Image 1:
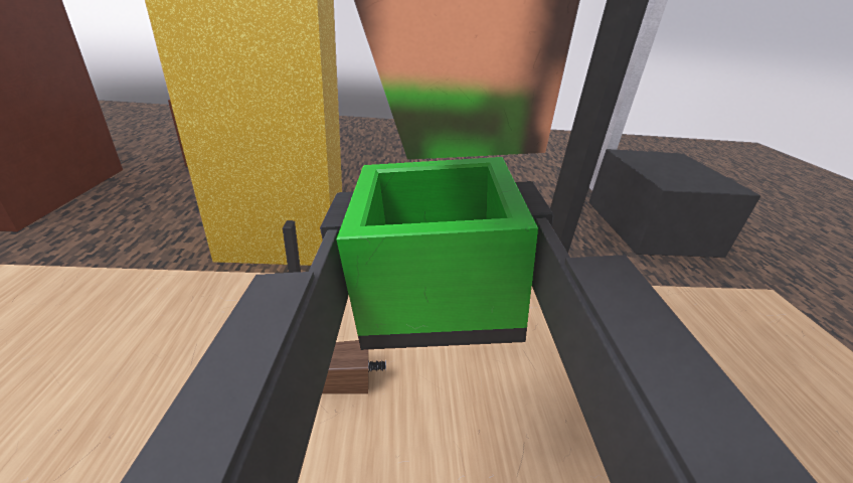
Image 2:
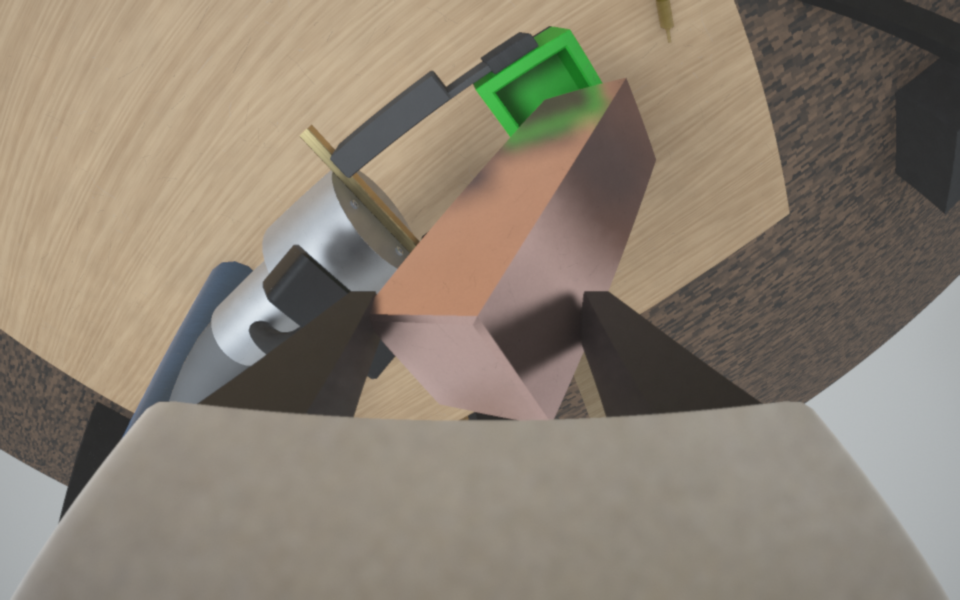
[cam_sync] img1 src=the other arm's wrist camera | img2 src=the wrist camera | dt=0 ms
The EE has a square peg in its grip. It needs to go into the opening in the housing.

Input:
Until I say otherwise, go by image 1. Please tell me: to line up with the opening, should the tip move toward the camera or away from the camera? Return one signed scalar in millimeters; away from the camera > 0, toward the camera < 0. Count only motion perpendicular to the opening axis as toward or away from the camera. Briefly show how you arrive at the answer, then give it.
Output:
Image 1: tip at (474, 105), opening at (434, 190)
Image 2: tip at (601, 127), opening at (553, 103)
Let g be the gap along the axis, d the offset away from image 1's camera, and s the offset to the right in image 1
s ≈ 12.8 mm
In image 1 it looks 24.4 mm out along the axis: 0.91 g + 0.42 d - 0.02 s = 24.4
In image 2 it looks -6.6 mm across the axis (down is positive): -0.95 d + 0.33 s = -6.6
Solving: g = 21.8 mm, d = 11.4 mm
Final answer: -11.4
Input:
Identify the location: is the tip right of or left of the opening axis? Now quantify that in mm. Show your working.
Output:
Tip at (474, 105), opening at (434, 190)
Gap along the axis ≈ 22.0 mm
Pushed straight in, it lands at (474, 174)
Its miss has a component of 40.2 px right
Scale that way ≈ 3.15 px/mm
Offset = 40.2 / 3.15 = 12.8 mm
Final answer: right, 12.8 mm
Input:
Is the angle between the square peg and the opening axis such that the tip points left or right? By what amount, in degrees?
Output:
right, 4°
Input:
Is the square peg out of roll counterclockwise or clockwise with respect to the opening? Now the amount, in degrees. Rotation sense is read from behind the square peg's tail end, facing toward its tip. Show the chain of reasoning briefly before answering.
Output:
Across its tip, its midline runs from (415, 109) to (535, 100)
Matched to the opening, that would run from (415, 114) to (534, 95)
So it's rolled about 7° clockwise
Final answer: clockwise, 7°
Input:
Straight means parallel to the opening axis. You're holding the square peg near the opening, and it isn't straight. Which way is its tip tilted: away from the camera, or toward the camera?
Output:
away
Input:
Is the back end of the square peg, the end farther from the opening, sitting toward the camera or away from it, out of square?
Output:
Toward the camera
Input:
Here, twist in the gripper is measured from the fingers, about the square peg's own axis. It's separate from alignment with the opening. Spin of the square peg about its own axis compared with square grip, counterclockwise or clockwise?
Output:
counterclockwise
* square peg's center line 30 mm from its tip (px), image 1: (469, 12)
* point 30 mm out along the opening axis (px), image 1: (428, 86)
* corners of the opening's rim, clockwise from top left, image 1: (378, 170), (487, 163), (508, 216), (364, 224)
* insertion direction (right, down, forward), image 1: [0.06, 0.84, 0.53]
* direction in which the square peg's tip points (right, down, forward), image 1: [0.15, 0.38, 0.91]
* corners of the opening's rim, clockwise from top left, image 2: (495, 93), (566, 47), (606, 115), (540, 157)
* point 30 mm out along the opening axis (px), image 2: (570, 119)
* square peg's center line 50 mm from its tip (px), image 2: (564, 189)
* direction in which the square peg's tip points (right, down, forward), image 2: [0.45, -0.71, 0.54]
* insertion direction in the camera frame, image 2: [-0.08, -0.60, 0.80]
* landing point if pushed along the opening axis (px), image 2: (586, 115)
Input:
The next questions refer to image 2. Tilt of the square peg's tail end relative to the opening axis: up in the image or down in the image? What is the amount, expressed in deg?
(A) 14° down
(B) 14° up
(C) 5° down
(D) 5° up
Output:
A
